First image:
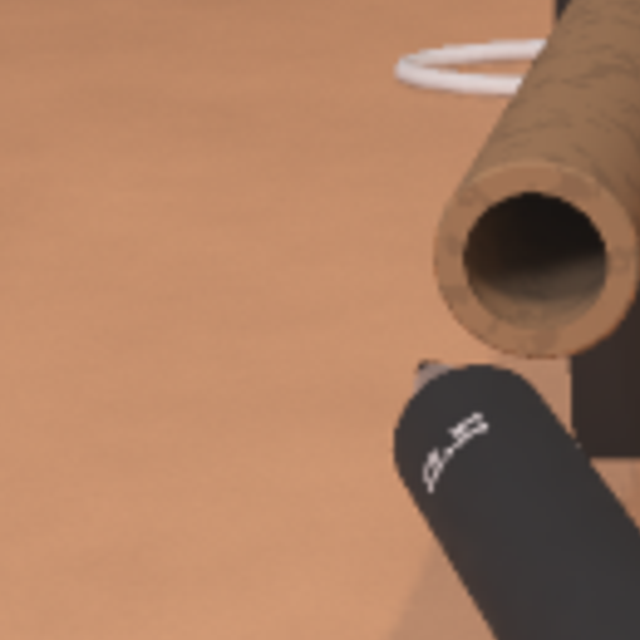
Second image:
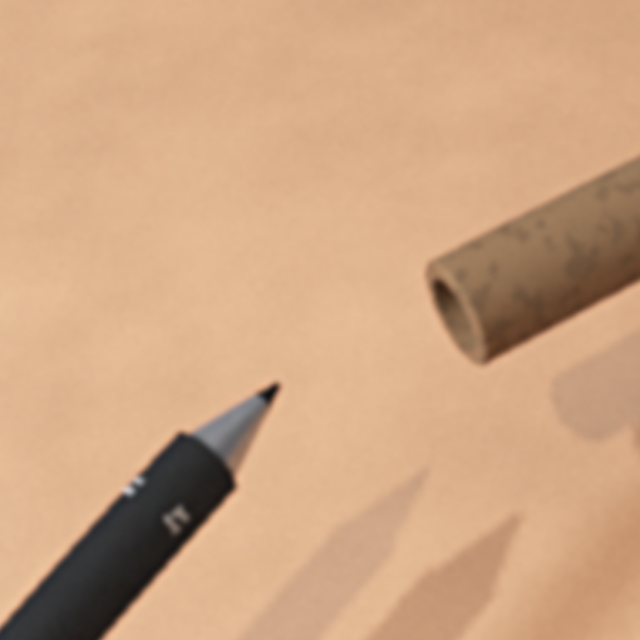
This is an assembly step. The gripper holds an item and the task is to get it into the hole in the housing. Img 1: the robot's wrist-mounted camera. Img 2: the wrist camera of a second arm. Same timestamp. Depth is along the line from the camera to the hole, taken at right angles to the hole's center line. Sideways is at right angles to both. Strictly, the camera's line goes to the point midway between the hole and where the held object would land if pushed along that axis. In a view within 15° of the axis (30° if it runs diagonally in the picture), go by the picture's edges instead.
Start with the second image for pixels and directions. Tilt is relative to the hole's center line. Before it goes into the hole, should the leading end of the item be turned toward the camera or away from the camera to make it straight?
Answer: toward
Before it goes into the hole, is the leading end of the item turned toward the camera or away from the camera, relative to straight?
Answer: away
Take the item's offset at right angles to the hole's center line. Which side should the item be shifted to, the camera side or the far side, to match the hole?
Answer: The camera side, 3.2 mm.
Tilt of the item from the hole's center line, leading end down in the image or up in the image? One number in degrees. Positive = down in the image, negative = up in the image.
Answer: -17
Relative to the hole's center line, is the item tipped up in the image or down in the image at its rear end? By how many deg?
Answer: 17 deg down
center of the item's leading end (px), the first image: [424, 367]
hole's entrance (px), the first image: [535, 262]
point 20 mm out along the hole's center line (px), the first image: [498, 338]
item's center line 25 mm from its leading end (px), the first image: [503, 486]
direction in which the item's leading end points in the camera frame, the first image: [-0.37, -0.31, 0.87]
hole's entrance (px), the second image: [453, 314]
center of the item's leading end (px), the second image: [278, 384]
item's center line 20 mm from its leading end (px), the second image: [186, 482]
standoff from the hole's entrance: 26.7 mm
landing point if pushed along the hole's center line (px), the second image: [438, 298]
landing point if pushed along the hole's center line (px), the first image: [480, 263]
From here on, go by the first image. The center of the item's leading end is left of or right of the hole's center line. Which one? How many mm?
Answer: 3.9 mm left
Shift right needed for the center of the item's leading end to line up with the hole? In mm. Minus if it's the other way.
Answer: 3.9
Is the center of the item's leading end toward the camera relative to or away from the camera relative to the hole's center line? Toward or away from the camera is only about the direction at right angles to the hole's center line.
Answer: away
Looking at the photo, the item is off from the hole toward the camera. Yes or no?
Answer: No
